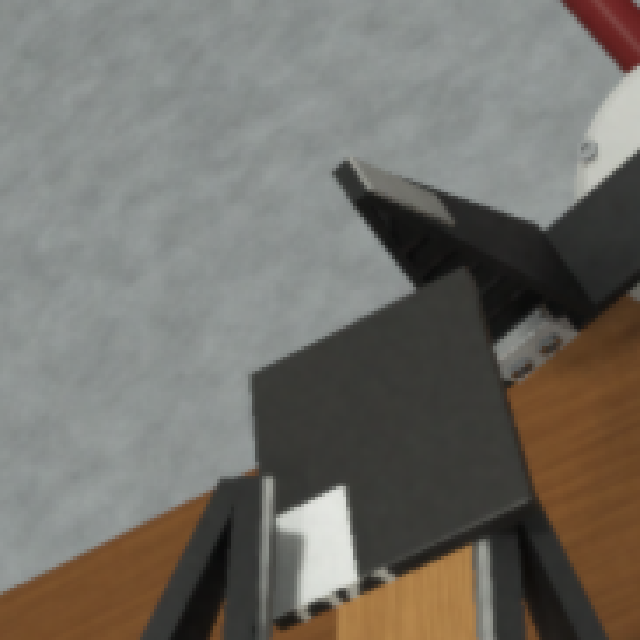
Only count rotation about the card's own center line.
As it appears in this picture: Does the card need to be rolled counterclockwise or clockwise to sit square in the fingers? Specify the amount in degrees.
clockwise, 28°

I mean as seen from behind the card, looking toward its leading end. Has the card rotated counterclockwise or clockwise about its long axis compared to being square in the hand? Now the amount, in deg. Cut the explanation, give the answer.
counterclockwise, 28°

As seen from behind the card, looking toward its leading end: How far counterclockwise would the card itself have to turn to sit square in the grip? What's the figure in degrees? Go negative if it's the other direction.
-28

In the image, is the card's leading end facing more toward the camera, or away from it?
away
